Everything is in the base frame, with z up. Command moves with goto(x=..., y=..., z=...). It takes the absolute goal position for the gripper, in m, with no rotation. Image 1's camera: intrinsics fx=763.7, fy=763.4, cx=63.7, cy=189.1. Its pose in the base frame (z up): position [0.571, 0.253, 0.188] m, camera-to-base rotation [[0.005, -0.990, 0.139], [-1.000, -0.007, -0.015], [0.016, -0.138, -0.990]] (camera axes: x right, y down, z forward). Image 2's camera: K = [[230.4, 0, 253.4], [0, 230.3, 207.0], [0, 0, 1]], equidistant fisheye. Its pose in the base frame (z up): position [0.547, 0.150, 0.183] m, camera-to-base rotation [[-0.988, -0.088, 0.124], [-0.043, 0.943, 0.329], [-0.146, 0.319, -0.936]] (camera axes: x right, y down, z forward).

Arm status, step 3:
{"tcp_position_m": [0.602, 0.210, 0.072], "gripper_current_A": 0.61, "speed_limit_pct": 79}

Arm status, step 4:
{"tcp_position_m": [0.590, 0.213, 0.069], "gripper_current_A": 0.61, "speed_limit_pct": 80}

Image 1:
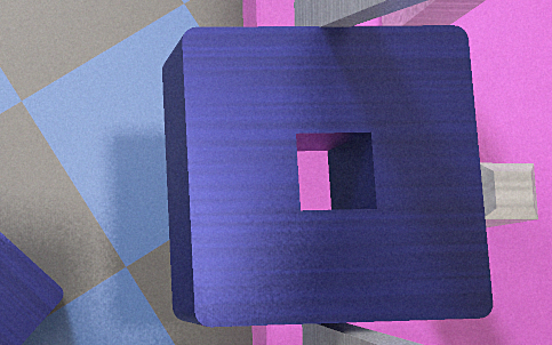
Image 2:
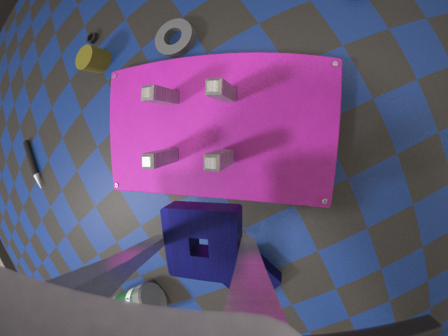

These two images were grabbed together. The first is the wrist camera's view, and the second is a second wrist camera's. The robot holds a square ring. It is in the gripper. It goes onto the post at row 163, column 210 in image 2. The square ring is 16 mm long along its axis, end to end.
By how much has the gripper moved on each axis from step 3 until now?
[-0.012, 0.003, -0.003]

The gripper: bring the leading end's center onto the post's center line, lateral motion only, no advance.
goto(x=0.591, y=0.170, z=0.069)

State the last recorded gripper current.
0.61 A

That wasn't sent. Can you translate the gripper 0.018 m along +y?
goto(x=0.590, y=0.231, z=0.069)
